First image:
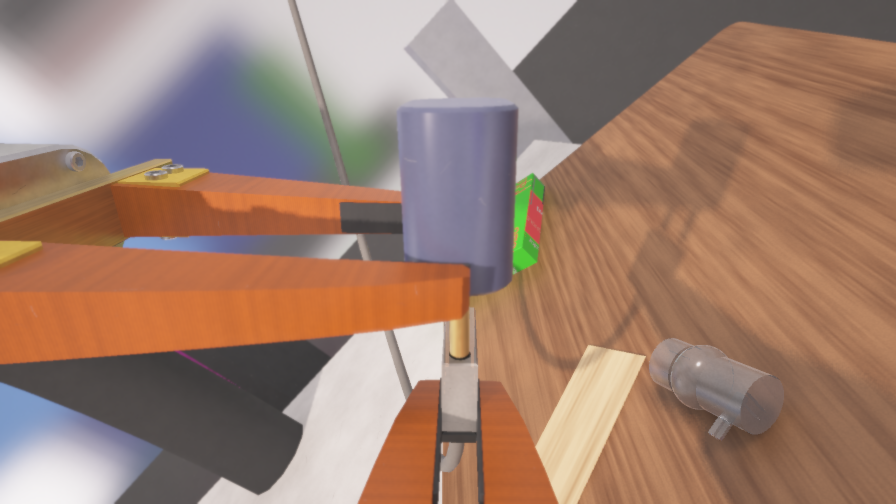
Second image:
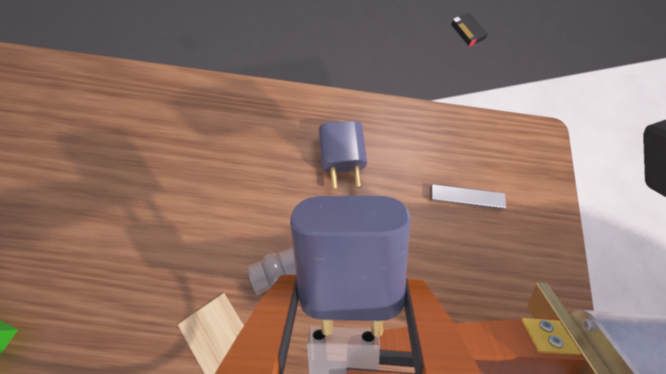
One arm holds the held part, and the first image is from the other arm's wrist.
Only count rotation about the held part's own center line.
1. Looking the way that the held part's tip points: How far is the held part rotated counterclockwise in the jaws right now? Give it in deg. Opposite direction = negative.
0
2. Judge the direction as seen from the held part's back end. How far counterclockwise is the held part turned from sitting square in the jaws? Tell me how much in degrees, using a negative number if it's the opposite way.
0
